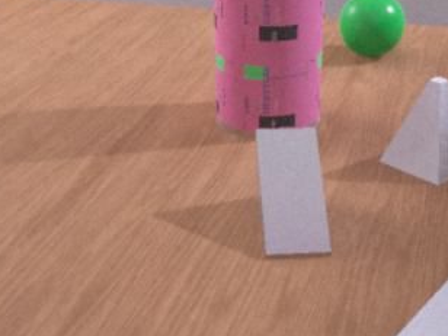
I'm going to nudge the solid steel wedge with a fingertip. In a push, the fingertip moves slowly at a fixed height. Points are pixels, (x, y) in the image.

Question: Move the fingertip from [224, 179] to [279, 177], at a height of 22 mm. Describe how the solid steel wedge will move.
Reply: It slides, and turns clockwise by about 25° (seen from above).
